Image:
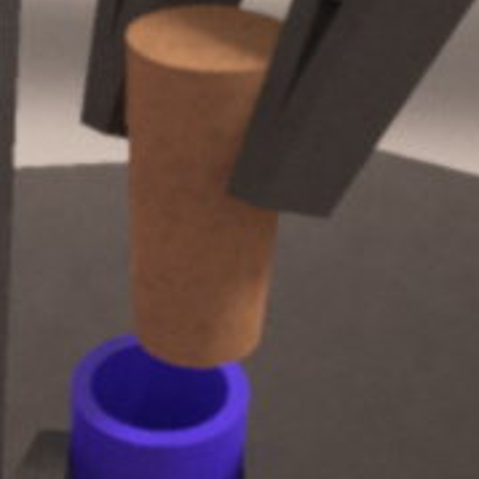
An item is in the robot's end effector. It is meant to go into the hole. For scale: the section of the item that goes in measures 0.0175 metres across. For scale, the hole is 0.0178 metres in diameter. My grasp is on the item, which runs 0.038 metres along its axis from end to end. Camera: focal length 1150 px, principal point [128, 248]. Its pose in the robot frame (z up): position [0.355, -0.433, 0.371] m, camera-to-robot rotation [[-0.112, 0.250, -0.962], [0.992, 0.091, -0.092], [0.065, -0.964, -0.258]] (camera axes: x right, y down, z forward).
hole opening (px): [159, 385]
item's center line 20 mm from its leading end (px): [205, 187]
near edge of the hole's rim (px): [155, 432]
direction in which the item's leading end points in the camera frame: [-0.02, 0.85, 0.53]
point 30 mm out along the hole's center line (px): [170, 179]
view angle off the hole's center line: 51°
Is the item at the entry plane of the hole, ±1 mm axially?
no
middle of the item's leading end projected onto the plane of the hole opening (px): [192, 381]
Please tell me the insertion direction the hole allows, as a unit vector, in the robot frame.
[-0.31, 0.00, -0.95]
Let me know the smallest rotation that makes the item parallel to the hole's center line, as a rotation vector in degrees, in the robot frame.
[-1, 0, 0]
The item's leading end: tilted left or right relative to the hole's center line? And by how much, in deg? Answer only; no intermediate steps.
1° right
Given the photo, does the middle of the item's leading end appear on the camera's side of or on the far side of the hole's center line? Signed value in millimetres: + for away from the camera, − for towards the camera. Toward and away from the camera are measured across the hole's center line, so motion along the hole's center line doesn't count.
1.3
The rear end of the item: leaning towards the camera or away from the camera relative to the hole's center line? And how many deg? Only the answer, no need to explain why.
0°
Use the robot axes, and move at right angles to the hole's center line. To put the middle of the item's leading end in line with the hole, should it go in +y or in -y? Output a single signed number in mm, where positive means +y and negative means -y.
-4.1
